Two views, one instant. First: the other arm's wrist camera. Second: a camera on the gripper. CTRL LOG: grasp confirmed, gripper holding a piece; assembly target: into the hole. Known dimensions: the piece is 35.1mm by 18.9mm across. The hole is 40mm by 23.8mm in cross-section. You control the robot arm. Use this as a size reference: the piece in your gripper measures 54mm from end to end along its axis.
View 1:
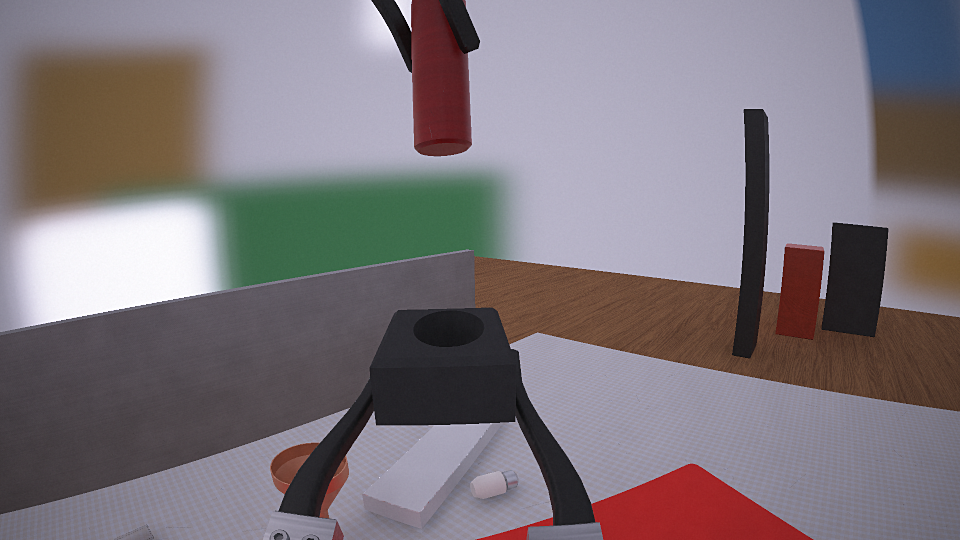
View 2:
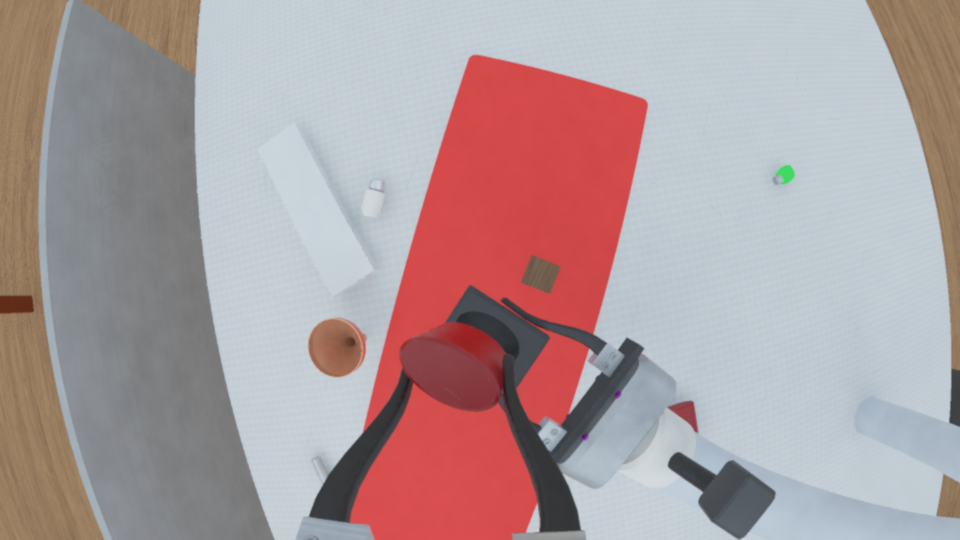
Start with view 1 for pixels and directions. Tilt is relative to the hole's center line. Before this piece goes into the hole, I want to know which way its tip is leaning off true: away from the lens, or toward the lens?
Toward the lens
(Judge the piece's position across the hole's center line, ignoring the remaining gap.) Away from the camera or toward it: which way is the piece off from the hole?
away
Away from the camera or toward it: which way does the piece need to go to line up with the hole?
toward
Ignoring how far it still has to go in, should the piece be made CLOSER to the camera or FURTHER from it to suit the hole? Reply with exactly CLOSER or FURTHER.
CLOSER
